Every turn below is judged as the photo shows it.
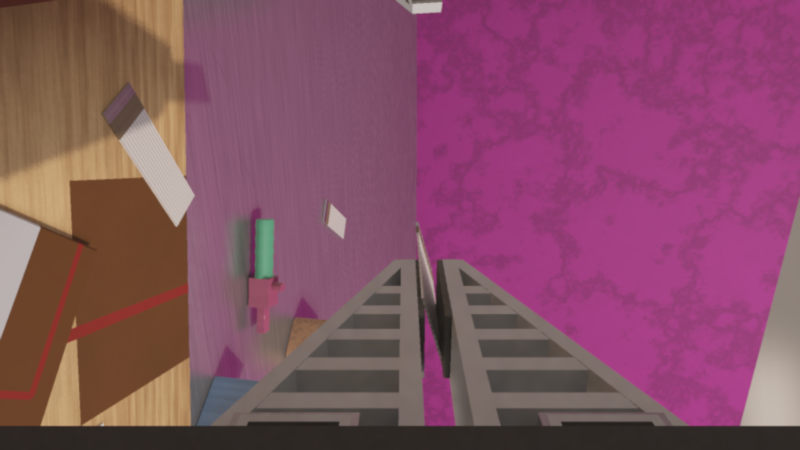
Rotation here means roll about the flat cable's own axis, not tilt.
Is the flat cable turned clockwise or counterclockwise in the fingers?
counterclockwise
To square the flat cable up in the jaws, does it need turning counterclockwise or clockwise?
clockwise
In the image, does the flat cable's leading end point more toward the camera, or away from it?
away
